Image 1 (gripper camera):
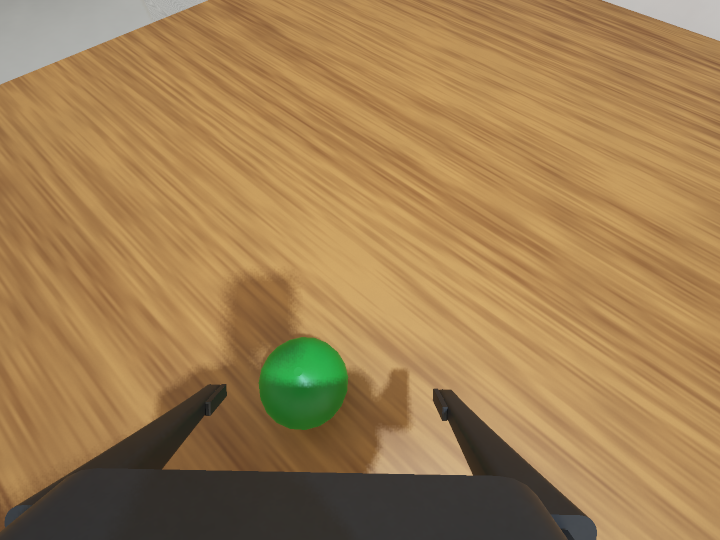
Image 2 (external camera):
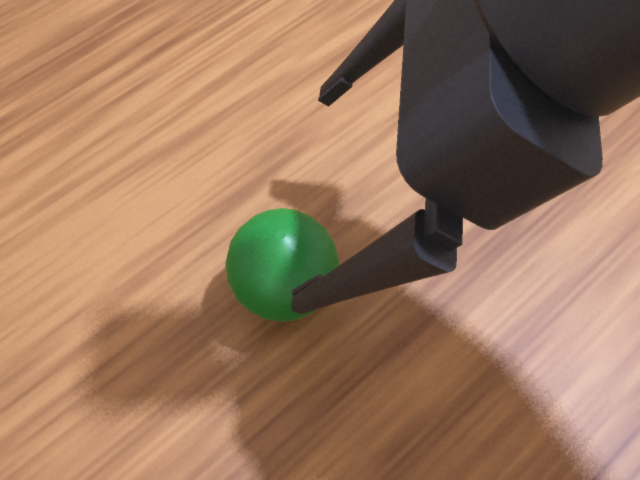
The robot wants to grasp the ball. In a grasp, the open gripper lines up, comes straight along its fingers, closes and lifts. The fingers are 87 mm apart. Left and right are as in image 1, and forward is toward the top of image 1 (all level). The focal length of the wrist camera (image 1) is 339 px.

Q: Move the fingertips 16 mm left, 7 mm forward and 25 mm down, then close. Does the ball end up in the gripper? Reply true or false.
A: true

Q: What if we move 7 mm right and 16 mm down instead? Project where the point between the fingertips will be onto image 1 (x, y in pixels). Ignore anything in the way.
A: [347, 398]

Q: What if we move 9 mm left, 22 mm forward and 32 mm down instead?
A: [319, 360]
